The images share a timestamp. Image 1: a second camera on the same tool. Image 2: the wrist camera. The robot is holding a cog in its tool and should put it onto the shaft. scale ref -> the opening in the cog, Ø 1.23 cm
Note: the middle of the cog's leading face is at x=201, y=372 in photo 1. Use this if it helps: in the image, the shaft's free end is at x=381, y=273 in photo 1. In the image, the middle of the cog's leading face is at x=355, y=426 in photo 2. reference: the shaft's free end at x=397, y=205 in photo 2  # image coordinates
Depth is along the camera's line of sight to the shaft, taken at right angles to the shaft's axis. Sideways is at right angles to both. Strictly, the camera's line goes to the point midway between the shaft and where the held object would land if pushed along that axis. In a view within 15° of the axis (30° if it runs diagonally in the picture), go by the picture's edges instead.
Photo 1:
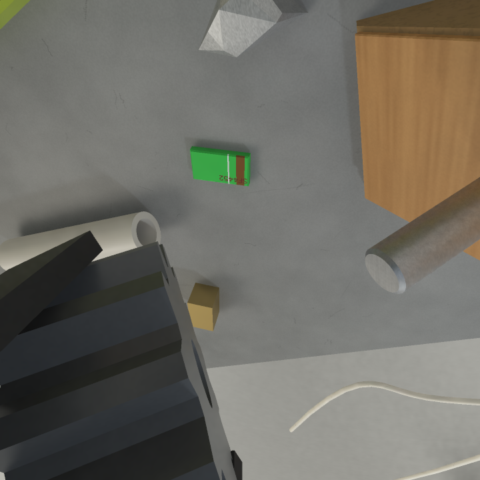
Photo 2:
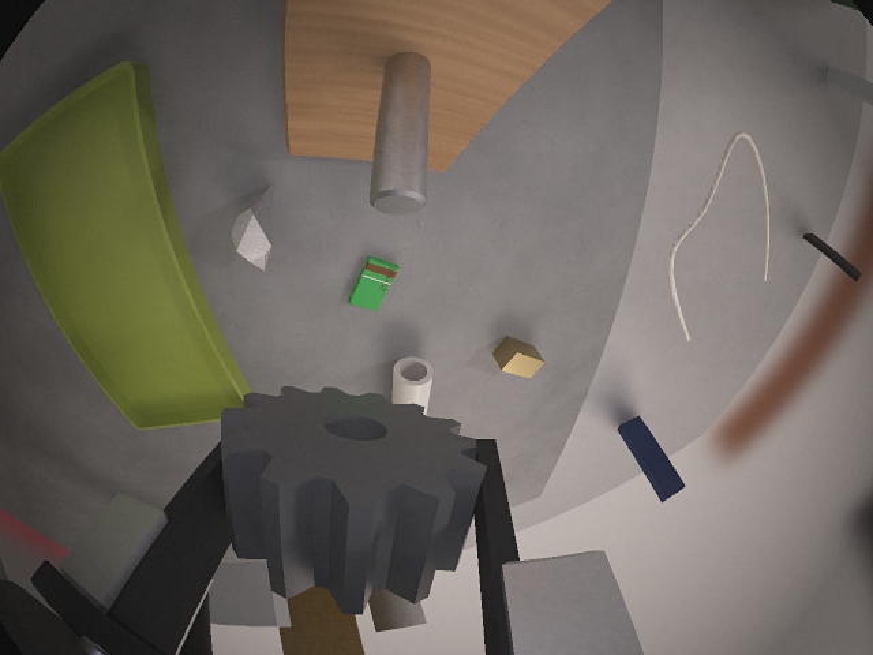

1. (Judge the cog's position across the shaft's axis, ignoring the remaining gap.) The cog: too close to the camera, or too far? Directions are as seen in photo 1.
Too close
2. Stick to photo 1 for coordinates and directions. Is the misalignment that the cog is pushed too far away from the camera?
No
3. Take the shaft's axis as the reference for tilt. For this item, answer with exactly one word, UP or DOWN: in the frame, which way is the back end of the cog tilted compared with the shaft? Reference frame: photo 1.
UP
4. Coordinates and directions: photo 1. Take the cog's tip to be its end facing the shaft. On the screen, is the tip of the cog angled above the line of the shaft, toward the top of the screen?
No
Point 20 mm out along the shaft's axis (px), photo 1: x=309, y=321
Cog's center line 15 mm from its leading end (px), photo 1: x=118, y=404
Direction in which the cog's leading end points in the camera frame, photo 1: [0.94, -0.30, 0.17]
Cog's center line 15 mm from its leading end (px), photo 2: x=347, y=492
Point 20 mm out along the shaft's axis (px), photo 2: x=394, y=301
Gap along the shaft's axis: 43.7 mm
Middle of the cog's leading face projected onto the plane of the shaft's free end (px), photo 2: x=359, y=199
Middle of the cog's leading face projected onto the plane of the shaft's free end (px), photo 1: x=386, y=251
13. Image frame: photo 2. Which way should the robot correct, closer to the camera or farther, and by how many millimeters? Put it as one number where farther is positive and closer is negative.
+2.8 mm
